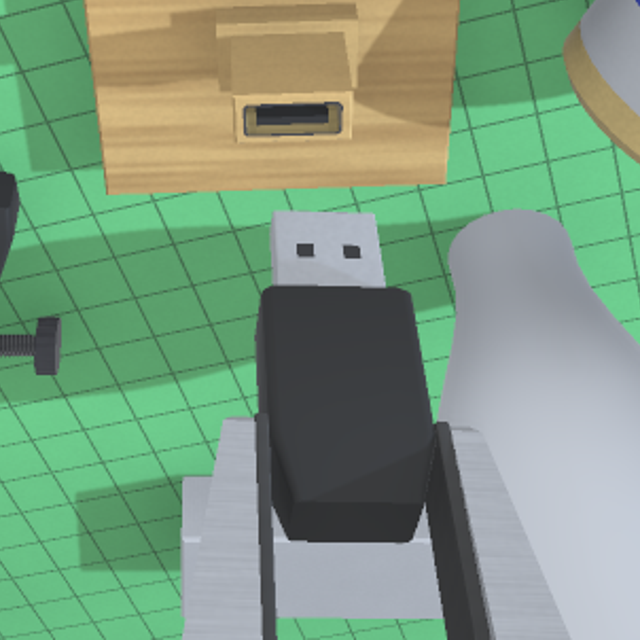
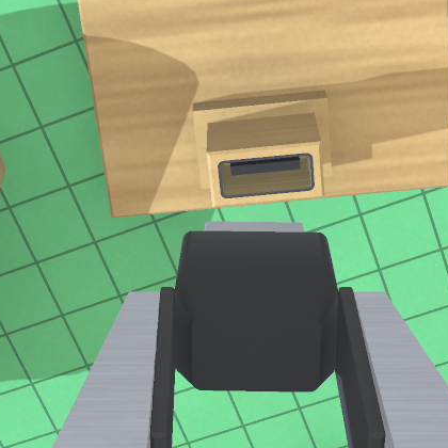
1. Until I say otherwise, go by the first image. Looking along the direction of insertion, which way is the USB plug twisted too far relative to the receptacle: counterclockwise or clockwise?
clockwise
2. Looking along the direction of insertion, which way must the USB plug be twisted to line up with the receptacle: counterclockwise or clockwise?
counterclockwise
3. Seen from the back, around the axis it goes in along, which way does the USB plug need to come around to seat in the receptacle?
Counterclockwise
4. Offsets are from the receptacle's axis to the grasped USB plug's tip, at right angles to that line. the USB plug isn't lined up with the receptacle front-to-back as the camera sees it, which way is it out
forward, toward the camera
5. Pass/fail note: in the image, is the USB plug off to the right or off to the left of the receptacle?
Off to the right
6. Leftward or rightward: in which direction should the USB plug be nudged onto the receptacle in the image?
Leftward
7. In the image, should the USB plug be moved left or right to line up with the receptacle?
Left
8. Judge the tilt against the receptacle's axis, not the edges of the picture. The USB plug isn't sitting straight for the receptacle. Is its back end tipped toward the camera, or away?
Away
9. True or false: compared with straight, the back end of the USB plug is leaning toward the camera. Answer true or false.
false
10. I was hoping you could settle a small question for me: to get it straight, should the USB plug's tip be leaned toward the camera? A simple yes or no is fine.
No
